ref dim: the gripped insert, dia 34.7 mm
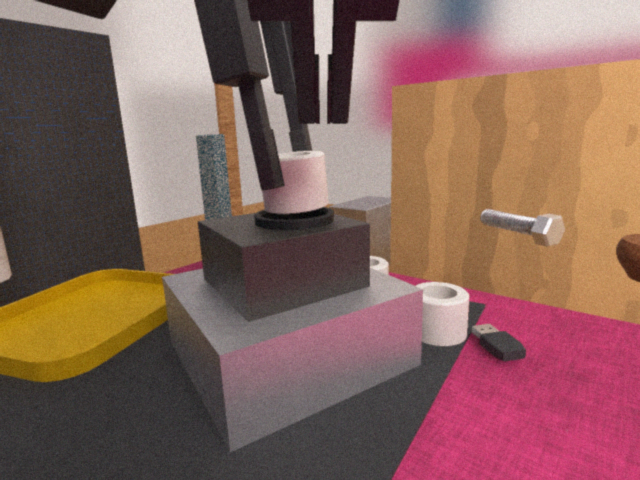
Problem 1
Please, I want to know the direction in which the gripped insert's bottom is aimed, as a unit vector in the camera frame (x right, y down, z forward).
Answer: [0.09, 0.95, 0.29]

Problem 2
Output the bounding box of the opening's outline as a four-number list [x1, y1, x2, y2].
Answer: [261, 206, 326, 219]

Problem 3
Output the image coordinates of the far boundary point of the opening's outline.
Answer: (294, 206)

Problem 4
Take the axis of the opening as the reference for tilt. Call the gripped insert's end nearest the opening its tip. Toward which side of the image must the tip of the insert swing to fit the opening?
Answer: Left

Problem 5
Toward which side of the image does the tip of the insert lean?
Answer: Right

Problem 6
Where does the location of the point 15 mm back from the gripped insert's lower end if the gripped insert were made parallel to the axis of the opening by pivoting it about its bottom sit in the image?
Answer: (295, 177)

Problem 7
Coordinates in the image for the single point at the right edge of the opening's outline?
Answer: (326, 210)

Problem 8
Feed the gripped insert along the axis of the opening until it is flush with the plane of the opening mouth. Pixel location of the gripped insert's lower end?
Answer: (296, 210)

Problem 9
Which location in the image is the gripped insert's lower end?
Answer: (296, 205)

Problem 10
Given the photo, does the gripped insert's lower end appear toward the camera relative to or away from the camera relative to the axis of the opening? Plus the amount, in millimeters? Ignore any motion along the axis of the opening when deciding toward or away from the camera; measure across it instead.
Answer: Hard to tell from this view: probably between 1.0 mm away and 13.0 mm away. A closer look or another angle would help.

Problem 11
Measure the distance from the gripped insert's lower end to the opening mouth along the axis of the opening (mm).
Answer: 3.1

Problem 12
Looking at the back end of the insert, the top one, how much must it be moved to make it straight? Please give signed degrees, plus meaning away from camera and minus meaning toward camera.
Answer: +2°

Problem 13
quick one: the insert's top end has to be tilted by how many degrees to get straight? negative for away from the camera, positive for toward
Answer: -2°

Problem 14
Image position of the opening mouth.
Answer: (294, 212)

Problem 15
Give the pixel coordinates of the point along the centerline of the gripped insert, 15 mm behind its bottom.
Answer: (293, 177)

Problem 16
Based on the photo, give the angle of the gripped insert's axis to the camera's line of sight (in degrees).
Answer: 78
